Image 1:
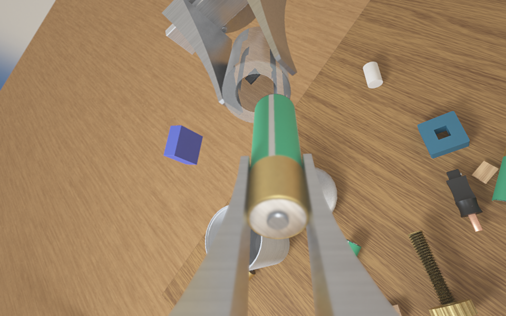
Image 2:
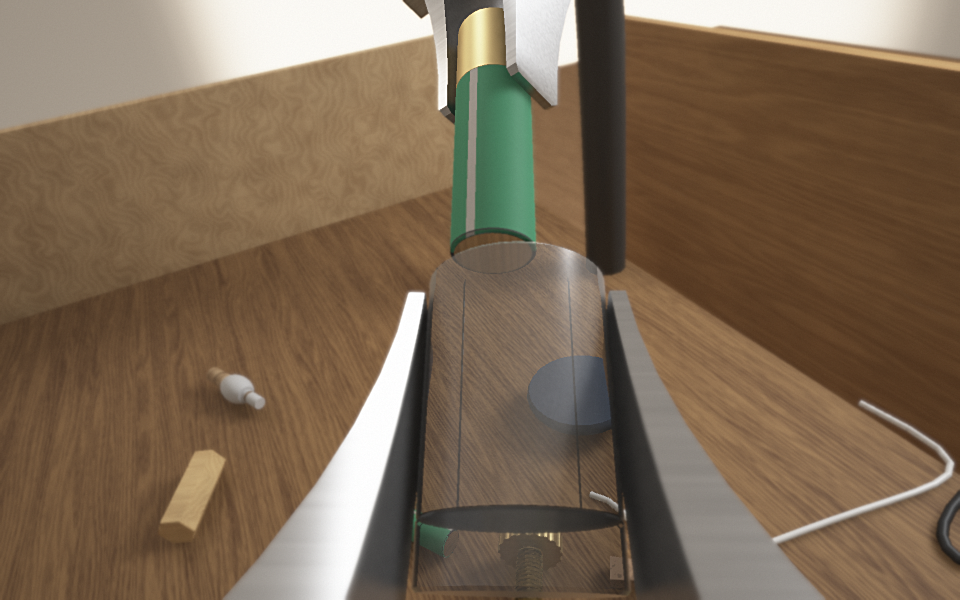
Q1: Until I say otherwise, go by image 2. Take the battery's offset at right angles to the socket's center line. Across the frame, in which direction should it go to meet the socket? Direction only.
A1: right
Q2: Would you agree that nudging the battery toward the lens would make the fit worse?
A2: No
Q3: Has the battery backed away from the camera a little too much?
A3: Yes
